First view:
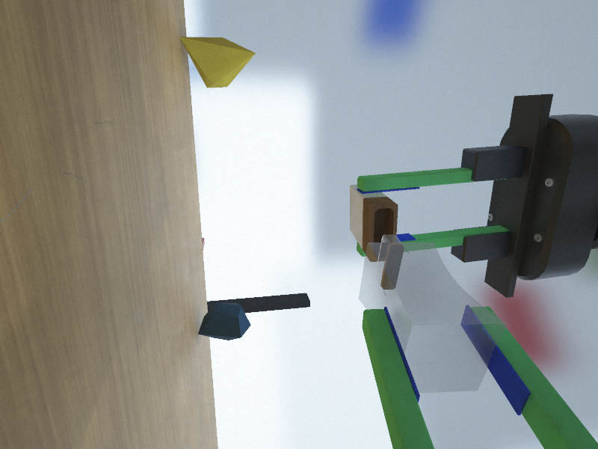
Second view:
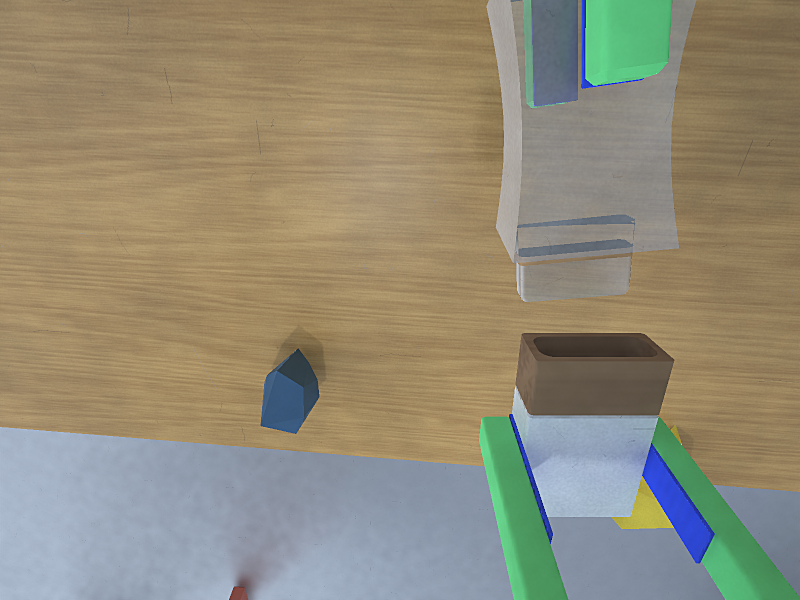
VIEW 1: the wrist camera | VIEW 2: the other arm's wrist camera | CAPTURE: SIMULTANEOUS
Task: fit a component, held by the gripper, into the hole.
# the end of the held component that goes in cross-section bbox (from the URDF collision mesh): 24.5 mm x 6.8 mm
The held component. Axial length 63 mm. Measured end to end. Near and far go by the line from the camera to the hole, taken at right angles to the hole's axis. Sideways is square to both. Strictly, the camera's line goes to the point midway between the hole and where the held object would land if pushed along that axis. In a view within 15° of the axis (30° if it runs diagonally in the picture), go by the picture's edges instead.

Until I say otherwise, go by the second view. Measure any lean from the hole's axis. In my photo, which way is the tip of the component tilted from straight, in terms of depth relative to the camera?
Away from the camera
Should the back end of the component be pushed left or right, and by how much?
Right, 7°
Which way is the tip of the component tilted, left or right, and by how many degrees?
Right, 7 degrees
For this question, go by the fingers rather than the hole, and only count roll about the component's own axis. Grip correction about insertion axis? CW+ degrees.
-4°
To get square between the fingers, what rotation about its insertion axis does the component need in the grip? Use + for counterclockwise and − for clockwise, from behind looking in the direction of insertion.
4°
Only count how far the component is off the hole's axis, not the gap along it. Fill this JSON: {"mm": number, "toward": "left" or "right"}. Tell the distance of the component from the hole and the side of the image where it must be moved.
{"mm": 7, "toward": "right"}
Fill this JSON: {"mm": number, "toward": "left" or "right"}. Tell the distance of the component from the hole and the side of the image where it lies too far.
{"mm": 7, "toward": "left"}
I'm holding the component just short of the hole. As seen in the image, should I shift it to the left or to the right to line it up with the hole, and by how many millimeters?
To the right, 7 mm
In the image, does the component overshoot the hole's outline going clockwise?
Yes.
